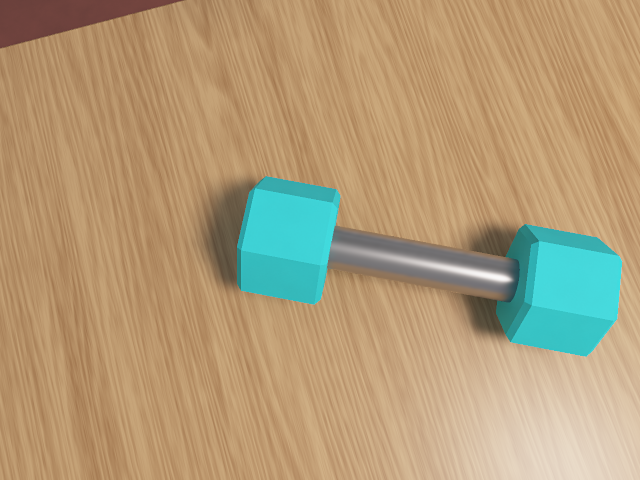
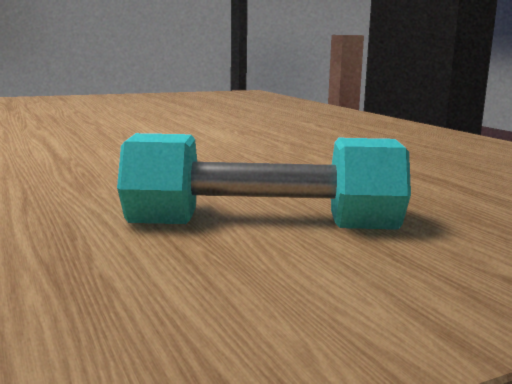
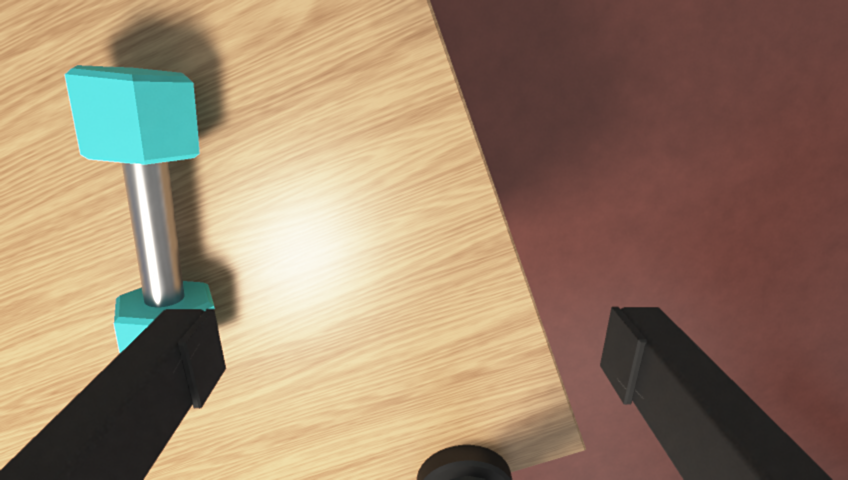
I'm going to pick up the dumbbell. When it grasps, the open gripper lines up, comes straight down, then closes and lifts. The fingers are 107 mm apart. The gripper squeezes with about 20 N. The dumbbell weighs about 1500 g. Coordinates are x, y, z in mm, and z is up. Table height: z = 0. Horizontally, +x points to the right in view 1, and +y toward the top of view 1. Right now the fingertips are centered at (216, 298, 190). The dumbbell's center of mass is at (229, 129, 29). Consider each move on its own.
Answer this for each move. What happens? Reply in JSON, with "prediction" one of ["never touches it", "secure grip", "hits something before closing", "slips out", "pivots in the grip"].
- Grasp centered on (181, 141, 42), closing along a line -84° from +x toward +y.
{"prediction": "slips out"}
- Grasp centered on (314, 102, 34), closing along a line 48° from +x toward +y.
{"prediction": "slips out"}
